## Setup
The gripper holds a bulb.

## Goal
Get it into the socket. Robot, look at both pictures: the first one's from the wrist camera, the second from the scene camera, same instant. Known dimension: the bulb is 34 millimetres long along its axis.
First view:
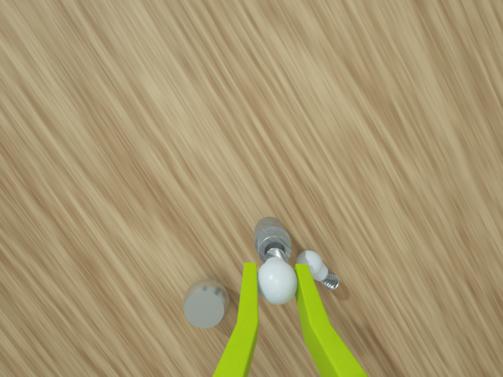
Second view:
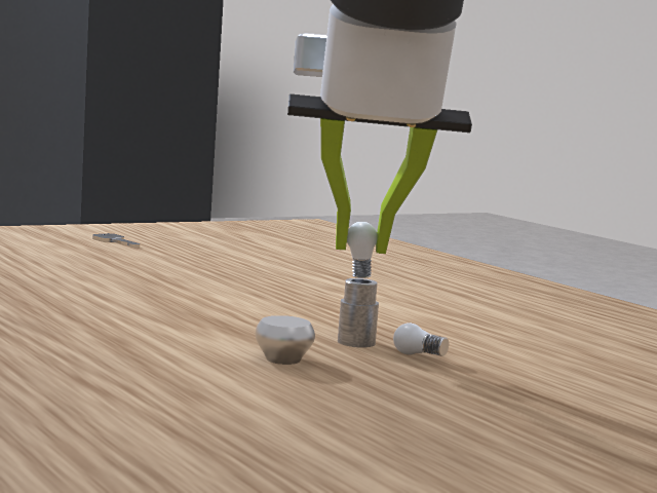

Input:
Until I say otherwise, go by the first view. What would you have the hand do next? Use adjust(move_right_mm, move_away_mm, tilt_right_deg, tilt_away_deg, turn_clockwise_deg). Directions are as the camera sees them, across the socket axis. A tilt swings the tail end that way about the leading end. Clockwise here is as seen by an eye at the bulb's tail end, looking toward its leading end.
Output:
adjust(0.5, -1.5, 5, 0, 0)
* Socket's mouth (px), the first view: (274, 252)
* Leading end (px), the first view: (275, 257)
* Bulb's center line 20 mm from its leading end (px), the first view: (276, 276)
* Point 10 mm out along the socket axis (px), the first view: (276, 259)
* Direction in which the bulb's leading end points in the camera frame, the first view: [0.09, -0.14, 0.99]
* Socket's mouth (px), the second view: (361, 281)
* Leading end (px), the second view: (362, 276)
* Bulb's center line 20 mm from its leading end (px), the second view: (361, 244)
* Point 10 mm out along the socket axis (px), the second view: (362, 265)
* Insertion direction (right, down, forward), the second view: [-0.07, 0.98, 0.16]
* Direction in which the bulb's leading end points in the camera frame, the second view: [0.01, 0.98, 0.20]
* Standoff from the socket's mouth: 3.5 mm
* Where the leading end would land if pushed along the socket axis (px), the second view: (361, 281)
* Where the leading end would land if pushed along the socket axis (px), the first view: (274, 254)
